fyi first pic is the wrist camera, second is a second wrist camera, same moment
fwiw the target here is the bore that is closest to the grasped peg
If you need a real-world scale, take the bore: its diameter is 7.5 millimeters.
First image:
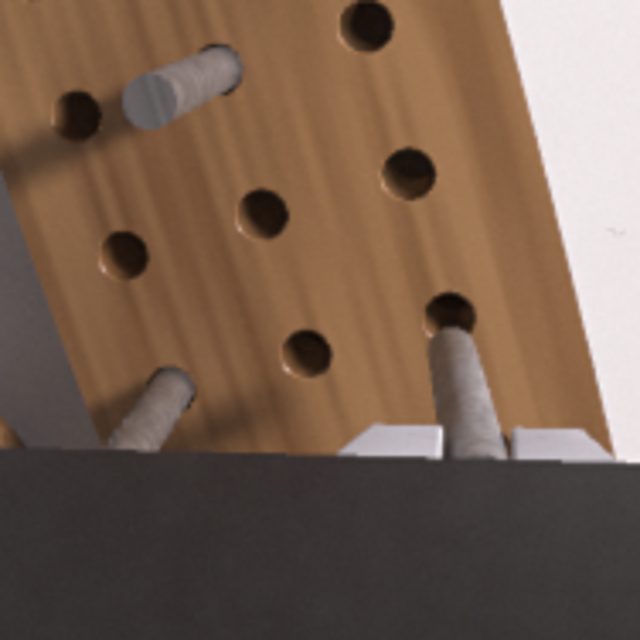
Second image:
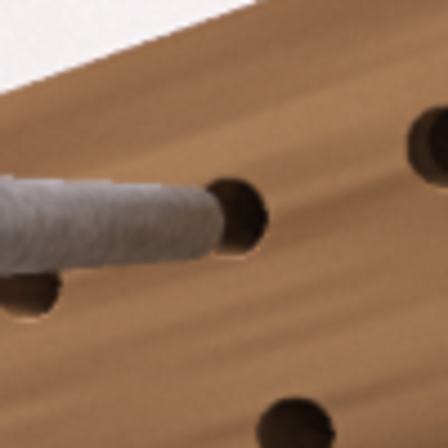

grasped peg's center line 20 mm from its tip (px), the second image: (97, 224)
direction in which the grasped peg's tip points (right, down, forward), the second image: [0.48, 0.07, 0.88]
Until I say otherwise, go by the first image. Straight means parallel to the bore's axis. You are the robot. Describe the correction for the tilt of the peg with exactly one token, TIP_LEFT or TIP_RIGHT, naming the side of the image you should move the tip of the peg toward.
TIP_RIGHT
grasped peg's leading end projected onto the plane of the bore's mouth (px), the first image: (454, 318)
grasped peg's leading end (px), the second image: (188, 223)
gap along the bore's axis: 15 mm
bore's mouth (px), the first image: (449, 318)
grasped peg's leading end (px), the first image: (451, 351)
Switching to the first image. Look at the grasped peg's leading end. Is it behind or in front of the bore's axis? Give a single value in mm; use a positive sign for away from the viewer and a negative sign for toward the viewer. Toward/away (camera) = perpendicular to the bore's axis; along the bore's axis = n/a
0
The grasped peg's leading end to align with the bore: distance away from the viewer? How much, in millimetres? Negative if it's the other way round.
0
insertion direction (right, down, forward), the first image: [0.03, -0.40, 0.91]
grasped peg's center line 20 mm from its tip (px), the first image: (459, 390)
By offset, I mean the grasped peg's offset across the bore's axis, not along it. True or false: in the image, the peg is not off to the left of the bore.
True
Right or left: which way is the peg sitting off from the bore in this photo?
right
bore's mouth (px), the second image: (229, 218)
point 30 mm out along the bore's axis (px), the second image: (139, 248)
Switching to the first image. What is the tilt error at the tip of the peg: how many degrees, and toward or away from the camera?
5° away from the camera
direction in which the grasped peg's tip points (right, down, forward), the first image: [-0.04, -0.33, 0.94]
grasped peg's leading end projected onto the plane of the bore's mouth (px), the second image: (229, 210)
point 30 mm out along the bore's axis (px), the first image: (441, 388)
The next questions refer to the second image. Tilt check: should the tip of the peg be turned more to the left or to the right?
left
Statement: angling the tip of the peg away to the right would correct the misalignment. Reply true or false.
false
